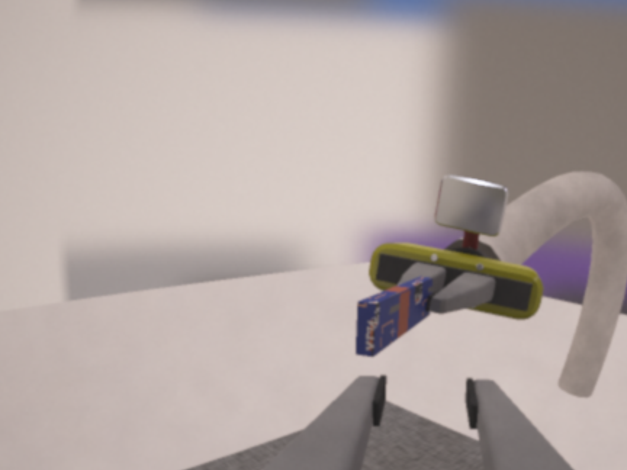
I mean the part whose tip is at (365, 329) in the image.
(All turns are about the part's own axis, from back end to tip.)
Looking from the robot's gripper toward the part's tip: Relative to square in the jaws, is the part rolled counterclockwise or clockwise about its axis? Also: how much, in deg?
6.1 deg clockwise
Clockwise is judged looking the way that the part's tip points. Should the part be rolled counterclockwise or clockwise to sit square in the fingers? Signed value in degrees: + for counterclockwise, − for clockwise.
6.1
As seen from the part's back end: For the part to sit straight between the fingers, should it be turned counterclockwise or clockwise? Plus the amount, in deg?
6.1 deg counterclockwise
